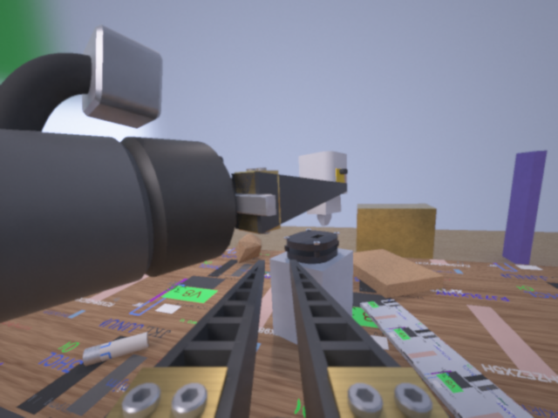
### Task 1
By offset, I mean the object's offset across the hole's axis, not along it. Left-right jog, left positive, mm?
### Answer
7.1 mm
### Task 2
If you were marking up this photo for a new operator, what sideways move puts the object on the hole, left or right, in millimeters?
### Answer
Left, 7.1 mm
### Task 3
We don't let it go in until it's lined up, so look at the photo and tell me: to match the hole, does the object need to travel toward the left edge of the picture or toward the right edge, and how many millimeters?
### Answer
Toward the left edge, 7.1 mm
